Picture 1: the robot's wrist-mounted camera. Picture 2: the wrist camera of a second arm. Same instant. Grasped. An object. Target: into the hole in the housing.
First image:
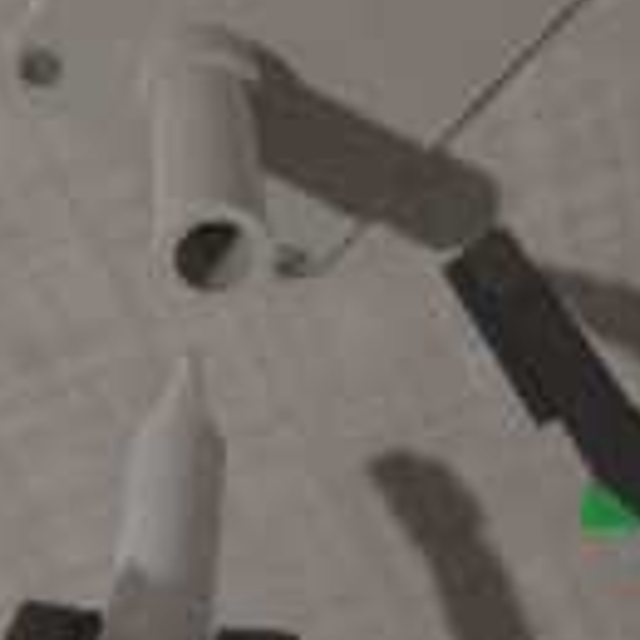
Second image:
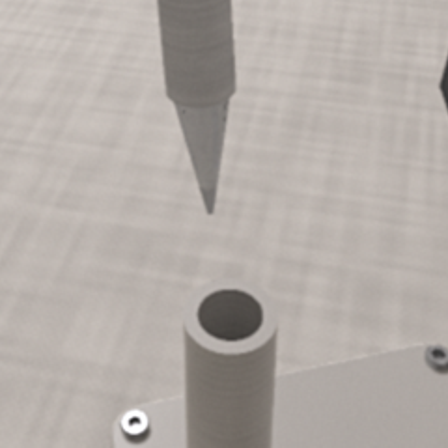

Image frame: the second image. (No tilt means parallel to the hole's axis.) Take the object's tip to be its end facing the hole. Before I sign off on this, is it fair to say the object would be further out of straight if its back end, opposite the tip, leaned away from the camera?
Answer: Yes

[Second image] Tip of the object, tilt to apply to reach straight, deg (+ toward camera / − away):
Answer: -5°

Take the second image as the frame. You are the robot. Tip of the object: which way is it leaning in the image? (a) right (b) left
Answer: a

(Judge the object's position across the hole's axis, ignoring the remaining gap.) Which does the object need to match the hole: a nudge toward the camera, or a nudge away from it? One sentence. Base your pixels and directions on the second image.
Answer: It needs a nudge toward the camera.

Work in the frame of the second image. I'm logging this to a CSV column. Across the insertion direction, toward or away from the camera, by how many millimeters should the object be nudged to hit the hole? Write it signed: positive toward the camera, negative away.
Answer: 1.5

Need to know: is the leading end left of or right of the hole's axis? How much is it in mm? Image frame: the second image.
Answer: left, 3.2 mm

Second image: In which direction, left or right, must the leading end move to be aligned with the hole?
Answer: right
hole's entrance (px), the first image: (214, 257)
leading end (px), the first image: (193, 347)
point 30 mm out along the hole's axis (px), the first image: (226, 387)
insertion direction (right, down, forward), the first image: [-0.03, -0.69, 0.72]
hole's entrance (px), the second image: (230, 314)
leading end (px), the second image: (210, 212)
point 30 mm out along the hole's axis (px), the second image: (232, 170)
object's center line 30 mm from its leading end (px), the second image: (196, 36)
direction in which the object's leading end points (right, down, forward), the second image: [0.07, 0.90, 0.44]
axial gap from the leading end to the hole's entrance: 20.4 mm
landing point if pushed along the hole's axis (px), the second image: (210, 306)
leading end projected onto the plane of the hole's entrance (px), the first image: (188, 262)

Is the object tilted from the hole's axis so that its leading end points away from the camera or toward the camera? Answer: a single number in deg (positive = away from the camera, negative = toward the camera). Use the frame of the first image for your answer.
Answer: 2

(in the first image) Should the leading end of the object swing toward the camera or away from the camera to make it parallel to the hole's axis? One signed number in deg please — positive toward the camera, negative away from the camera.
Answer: 2

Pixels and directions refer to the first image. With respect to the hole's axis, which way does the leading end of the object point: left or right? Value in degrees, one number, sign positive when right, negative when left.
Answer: 5

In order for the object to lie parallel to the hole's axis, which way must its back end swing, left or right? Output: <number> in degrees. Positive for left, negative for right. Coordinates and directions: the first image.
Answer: -5
